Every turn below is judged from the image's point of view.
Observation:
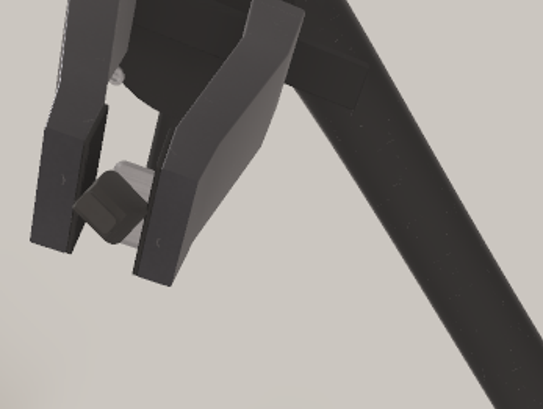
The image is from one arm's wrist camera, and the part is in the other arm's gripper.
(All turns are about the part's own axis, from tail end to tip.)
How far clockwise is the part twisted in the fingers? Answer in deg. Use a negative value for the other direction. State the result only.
29
